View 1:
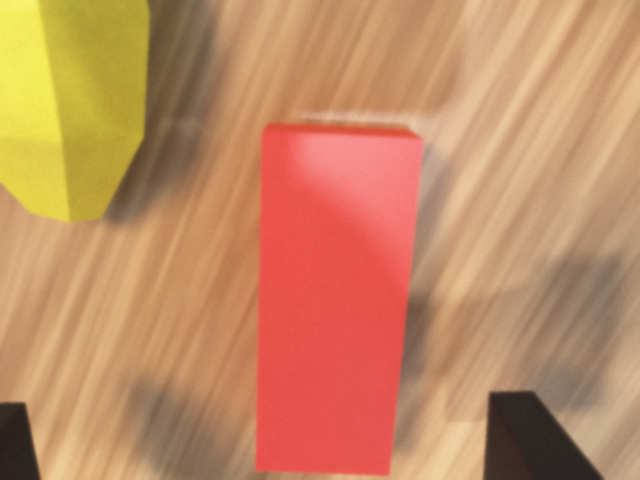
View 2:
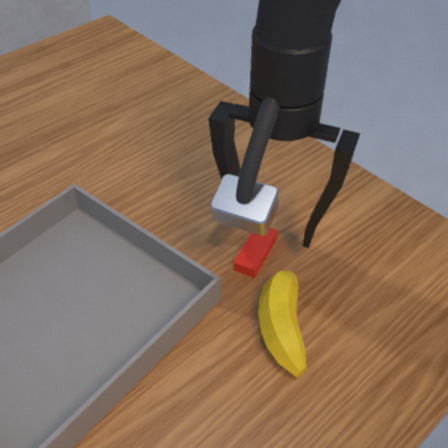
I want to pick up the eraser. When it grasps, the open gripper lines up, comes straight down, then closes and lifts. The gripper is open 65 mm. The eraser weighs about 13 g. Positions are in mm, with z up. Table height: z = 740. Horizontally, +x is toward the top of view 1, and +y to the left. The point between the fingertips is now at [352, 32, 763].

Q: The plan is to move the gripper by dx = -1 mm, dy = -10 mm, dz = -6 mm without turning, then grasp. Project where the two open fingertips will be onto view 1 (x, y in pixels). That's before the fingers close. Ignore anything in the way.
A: [122, 447] and [535, 438]

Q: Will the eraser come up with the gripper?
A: No
